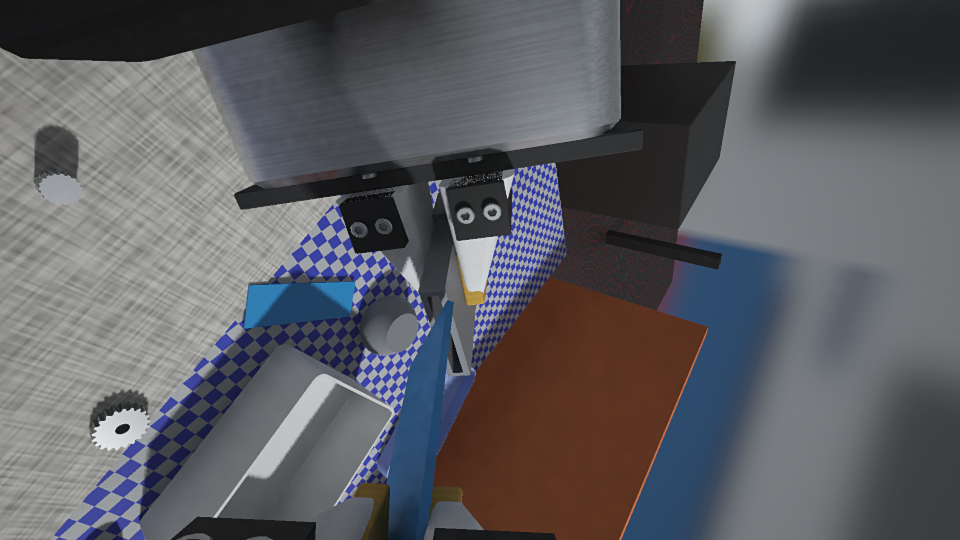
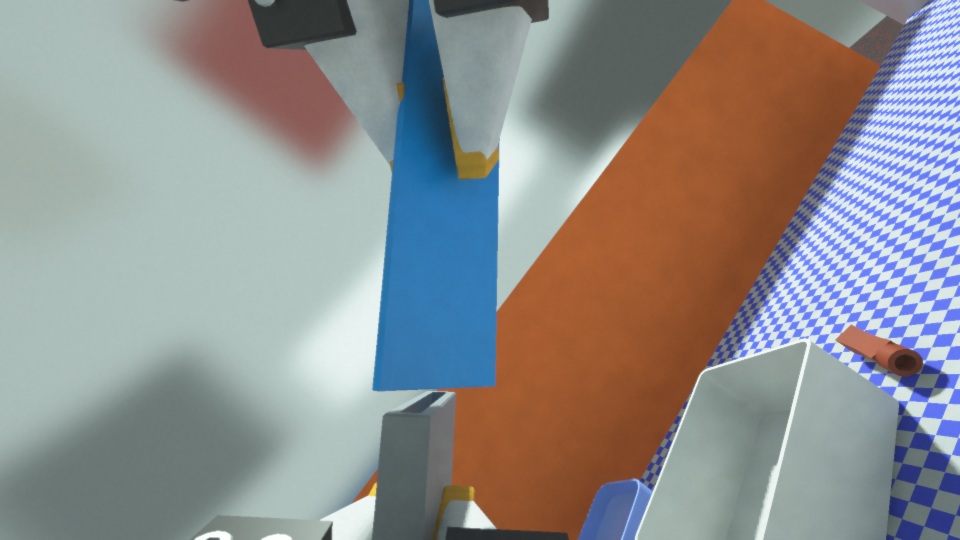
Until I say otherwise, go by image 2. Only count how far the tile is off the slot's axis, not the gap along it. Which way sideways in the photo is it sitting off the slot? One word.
right
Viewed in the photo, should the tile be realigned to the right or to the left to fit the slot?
Left
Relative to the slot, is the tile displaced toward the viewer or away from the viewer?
Toward the viewer
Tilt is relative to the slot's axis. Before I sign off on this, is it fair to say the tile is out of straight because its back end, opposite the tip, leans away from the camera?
Yes
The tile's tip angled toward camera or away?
toward
